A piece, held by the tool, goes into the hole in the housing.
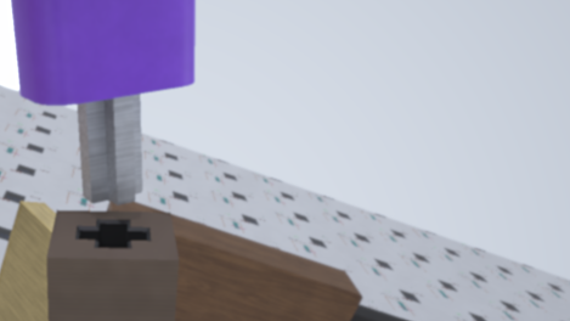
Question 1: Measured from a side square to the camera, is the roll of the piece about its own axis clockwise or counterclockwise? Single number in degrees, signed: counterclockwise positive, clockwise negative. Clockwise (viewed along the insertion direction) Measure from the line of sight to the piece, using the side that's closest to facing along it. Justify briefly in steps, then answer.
Across its leading end, its midline runs from (87, 201) to (137, 190)
Square to the camera, that would run from (84, 196) to (141, 194)
So it's rolled about 27° counterclockwise
Answer: 27
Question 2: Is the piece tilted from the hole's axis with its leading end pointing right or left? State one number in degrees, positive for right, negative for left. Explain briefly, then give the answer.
Leading end at (113, 195)
20 mm back along its center line: (105, 26)
If it were straight, that would be at (116, 25)
The difference has a component of 10.8 px left
At about 8.91 px/mm, that's 10.8 / 8.91 = 1.2 mm
Its back end leans asin(1.2 / 20) = 3° that way, so its leading end points right
Answer: 3
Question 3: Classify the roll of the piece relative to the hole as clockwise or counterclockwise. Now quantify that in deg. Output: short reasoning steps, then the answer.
Across its leading end, its midline runs from (87, 201) to (137, 190)
Matched to the hole, that would run from (84, 196) to (141, 194)
So it's rolled about 28° counterclockwise
Answer: counterclockwise, 28°
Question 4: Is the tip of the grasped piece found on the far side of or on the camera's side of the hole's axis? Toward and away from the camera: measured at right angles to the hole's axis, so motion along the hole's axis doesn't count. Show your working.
Leading end at (113, 195), hole at (113, 233)
Gap along the axis ≈ 2.8 mm
Pushed straight in, it lands at (112, 216)
Its miss has a component of 17.0 px away from the camera
Scale that way ≈ 3.04 px/mm
Offset = 17.0 / 3.04 = 5.6 mm
Answer: far side
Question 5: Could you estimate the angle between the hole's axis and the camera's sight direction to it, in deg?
67°
